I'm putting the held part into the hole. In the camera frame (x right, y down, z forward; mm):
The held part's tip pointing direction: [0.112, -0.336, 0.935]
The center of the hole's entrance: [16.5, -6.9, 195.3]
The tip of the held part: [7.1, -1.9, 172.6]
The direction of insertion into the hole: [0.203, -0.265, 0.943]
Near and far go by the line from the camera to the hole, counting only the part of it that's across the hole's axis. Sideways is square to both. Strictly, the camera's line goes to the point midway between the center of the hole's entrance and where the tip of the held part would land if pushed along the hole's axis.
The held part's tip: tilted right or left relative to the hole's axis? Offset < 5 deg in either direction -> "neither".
left

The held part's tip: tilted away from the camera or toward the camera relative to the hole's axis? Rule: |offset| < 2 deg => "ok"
ok

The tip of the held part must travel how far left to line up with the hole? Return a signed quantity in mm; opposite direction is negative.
-4.6
